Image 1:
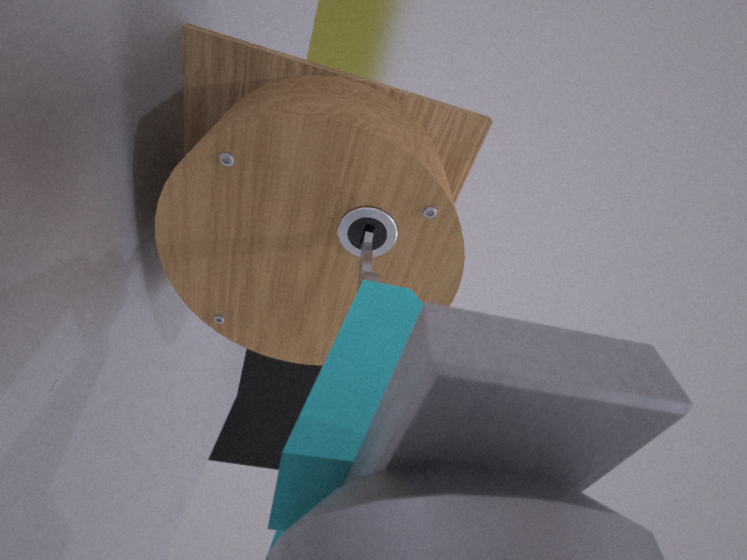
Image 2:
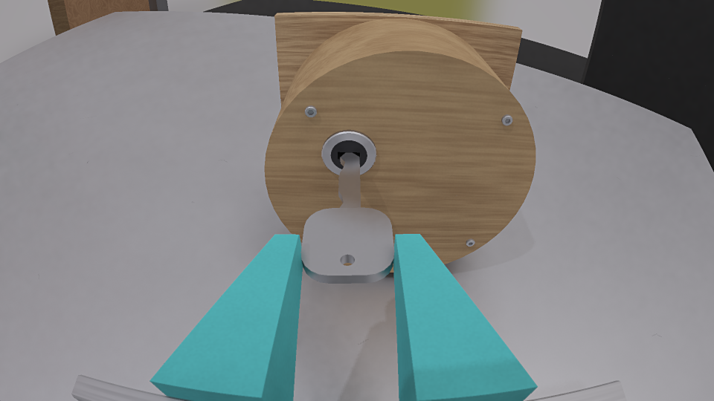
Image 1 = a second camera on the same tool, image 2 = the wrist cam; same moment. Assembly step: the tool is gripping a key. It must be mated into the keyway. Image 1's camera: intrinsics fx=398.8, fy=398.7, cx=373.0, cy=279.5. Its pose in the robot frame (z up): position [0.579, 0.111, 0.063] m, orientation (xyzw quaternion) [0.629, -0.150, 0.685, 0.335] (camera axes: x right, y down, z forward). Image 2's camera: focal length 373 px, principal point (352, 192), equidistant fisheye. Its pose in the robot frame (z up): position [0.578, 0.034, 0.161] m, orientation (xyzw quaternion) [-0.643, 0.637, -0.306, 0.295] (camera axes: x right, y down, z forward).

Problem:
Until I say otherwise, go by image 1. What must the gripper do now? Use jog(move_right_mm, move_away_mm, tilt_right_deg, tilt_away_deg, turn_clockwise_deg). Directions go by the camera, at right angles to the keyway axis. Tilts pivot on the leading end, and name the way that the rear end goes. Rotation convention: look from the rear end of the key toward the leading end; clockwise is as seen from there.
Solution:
jog(-0.2, -0.1, 1, -1, 2)
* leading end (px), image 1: (367, 235)
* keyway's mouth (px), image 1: (367, 234)
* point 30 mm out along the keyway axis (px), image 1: (364, 290)
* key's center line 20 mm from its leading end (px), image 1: (364, 270)
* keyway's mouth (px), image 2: (348, 155)
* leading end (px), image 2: (348, 155)
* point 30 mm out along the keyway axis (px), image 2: (347, 208)
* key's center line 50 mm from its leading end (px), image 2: (347, 258)
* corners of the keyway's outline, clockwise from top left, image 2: (337, 151), (360, 152), (360, 159), (337, 159)
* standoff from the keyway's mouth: 0.2 mm
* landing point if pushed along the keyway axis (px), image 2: (349, 155)
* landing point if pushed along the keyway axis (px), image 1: (367, 234)
